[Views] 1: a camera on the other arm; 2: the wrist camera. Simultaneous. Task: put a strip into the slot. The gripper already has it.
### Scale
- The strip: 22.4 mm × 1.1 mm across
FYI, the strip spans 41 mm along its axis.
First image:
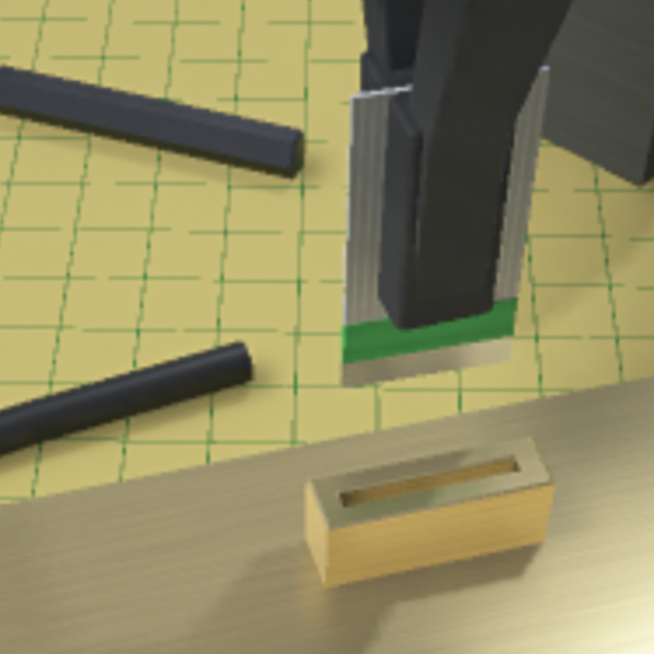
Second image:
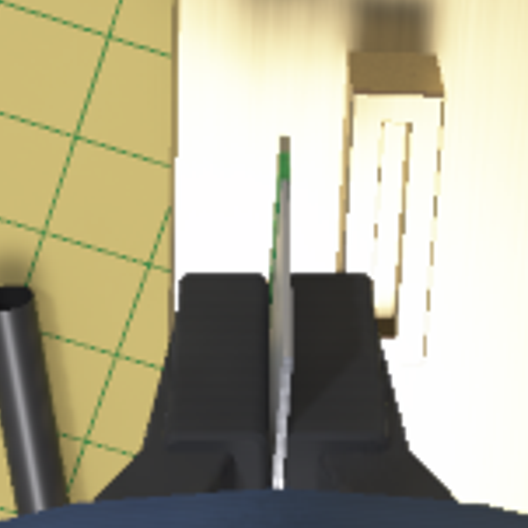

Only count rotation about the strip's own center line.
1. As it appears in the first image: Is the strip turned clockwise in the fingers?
Yes

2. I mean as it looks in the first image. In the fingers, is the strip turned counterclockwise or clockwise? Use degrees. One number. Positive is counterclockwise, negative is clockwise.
-4

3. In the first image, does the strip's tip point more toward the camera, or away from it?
Away
